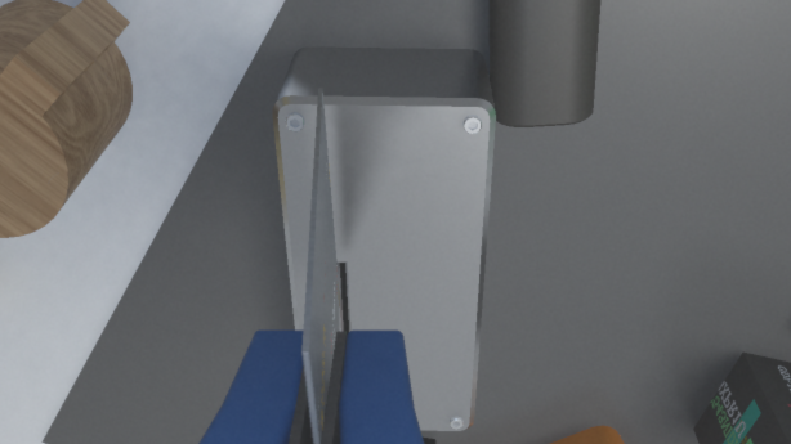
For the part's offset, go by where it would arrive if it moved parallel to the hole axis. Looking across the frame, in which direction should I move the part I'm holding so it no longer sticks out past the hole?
To the right.
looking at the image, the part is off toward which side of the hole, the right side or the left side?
the left side
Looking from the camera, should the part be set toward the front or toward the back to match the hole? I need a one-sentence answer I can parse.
It should be set toward the back.
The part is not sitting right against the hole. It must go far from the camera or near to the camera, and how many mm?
Far from the camera, by 50.8 mm.
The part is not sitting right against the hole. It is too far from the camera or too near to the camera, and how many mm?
Too near to the camera, by 50.8 mm.
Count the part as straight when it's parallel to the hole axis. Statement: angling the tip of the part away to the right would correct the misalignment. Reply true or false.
true
